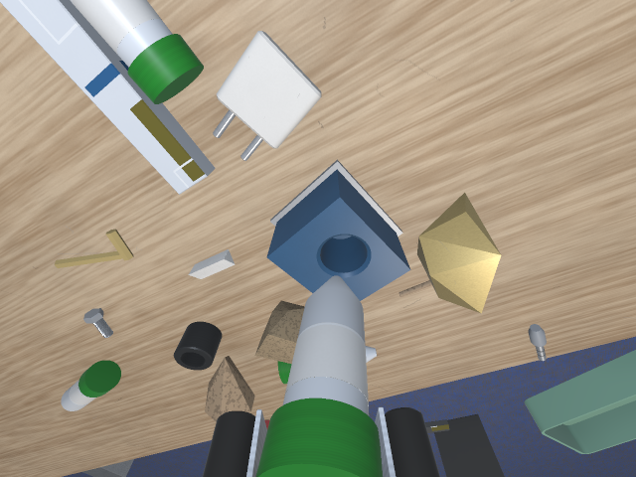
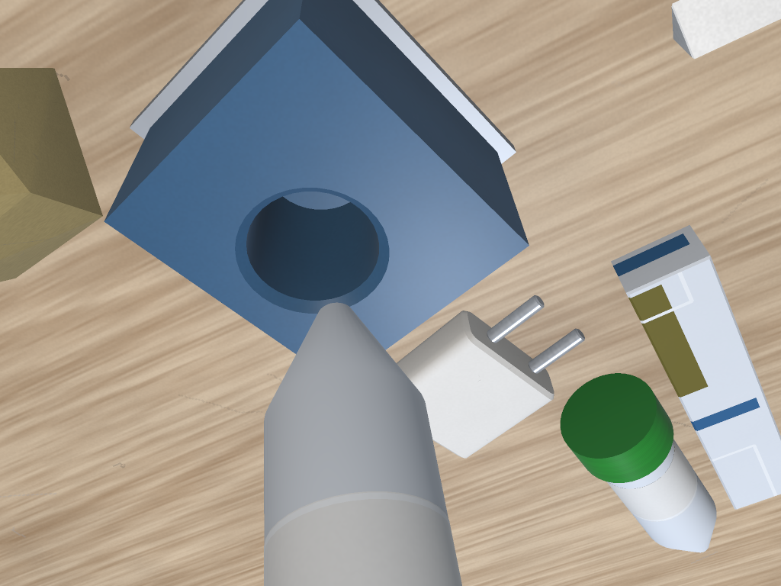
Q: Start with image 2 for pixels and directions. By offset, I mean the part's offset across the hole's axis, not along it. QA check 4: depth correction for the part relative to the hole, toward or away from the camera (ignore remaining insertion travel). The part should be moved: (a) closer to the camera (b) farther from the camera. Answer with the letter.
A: b
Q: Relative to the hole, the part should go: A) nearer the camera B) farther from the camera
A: B
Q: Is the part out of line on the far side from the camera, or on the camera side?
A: On the camera side, 0.9 mm.
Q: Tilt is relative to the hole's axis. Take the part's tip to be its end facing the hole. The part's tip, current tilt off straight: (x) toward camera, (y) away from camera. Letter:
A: x
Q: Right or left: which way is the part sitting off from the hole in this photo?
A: right
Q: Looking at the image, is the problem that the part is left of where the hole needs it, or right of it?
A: It's right of it.
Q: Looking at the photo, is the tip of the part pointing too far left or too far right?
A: It's pointing too far left.
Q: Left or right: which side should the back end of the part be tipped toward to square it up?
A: Left
